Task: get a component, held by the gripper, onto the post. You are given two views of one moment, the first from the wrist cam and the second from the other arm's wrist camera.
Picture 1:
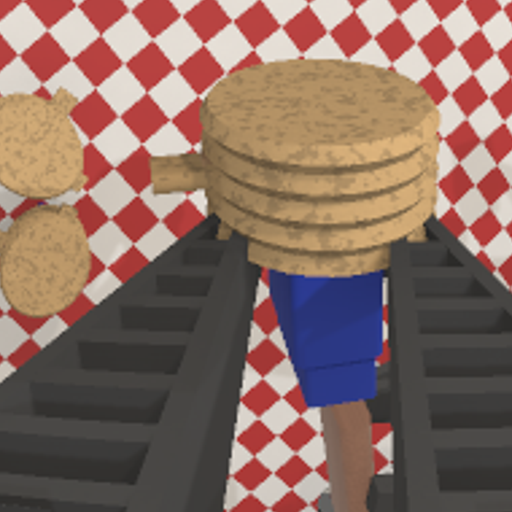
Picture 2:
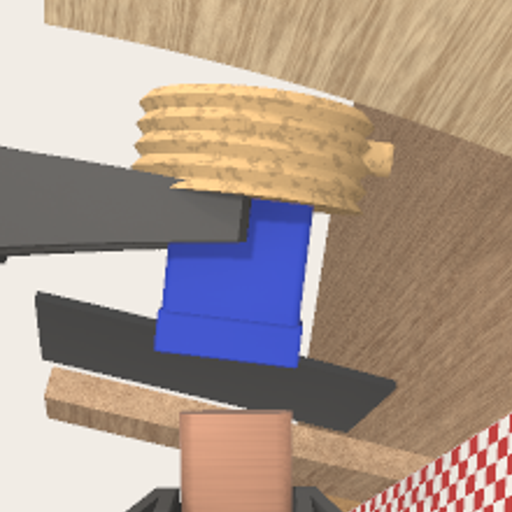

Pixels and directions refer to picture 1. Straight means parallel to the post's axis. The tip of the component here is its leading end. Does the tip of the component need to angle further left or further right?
Further right
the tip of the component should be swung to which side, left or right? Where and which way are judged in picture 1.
right
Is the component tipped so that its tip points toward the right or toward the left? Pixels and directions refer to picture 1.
Its tip points toward the left.
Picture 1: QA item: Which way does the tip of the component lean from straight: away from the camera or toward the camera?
The tip leans 8.2° toward the camera.
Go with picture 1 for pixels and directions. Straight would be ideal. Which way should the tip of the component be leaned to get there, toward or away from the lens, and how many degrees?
Away from the lens, 8.2°
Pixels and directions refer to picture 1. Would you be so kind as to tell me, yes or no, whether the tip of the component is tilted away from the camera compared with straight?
No
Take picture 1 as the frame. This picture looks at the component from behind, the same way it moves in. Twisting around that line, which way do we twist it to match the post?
Counterclockwise.
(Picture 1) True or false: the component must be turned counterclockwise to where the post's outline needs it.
True
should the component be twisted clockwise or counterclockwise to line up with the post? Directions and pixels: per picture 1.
counterclockwise
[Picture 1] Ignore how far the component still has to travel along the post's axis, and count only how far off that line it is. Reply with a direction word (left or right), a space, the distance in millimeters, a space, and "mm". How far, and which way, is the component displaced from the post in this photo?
left 2.8 mm
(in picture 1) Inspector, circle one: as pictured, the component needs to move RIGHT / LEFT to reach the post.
Right
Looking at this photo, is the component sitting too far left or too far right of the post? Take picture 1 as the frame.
It's sitting too far left.
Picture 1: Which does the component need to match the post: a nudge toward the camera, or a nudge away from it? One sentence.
It needs a nudge away from the camera.
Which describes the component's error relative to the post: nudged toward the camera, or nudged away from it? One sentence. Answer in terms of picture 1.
It's nudged toward the camera.
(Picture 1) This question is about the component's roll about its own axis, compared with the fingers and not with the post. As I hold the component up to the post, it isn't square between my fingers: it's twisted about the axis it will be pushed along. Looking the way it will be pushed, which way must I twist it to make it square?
Clockwise
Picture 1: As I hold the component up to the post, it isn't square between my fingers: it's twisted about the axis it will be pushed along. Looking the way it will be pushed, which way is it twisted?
Counterclockwise
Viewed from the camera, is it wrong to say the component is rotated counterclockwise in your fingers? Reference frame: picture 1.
No
